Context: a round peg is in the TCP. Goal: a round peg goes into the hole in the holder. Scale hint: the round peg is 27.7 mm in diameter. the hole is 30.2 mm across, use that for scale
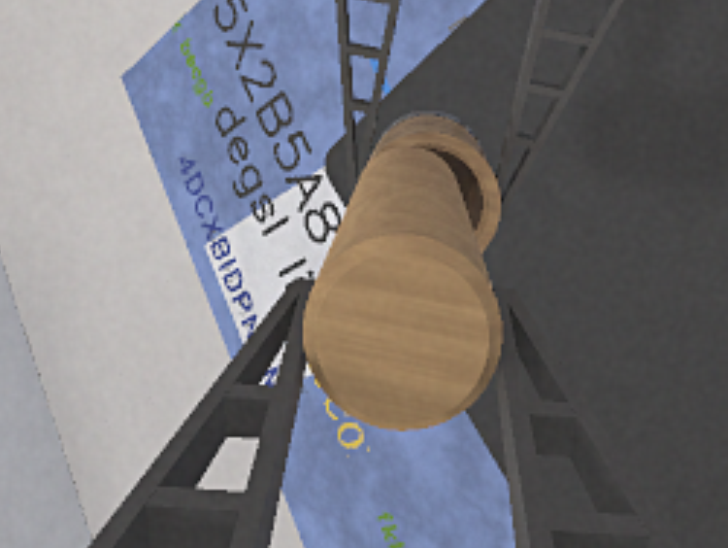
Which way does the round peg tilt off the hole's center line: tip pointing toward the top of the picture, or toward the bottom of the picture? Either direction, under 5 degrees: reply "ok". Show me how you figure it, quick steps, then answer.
Tip at (407, 196)
50 mm back along its center line: (405, 244)
If it were straight, that would be at (400, 247)
The difference has a component of 3.7 px toward the top of the picture
At about 4.87 px/mm, that's 3.7 / 4.87 = 0.8 mm
Its rear end leans asin(0.8 / 50) = 1° that way, so its tip points toward the bottom of the picture
Answer: ok

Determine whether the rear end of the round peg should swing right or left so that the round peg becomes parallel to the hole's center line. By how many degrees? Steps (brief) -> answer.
Tip at (407, 196)
50 mm back along its center line: (405, 244)
If it were straight, that would be at (400, 247)
The difference has a component of 4.8 px right
At about 4.94 px/mm, that's 4.8 / 4.94 = 1.0 mm
Its rear end leans asin(1.0 / 50) = 1° that way, so its tip points left
Answer: 1 degree left

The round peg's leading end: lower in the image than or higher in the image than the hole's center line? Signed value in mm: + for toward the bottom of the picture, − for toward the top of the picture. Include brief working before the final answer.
Tip at (407, 196), hole at (428, 204)
Gap along the axis ≈ 2.8 mm
Pushed straight in, it lands at (408, 194)
Its miss has a component of 9.9 px toward the top of the picture
Scale that way ≈ 3.62 px/mm
Offset = 9.9 / 3.62 = 2.7 mm
Answer: -2.7

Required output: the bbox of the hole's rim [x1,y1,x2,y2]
[373, 149, 483, 258]

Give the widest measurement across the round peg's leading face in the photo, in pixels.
88

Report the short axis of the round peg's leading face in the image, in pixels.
86

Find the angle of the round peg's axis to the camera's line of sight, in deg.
11

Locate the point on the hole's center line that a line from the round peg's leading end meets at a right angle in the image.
(428, 206)
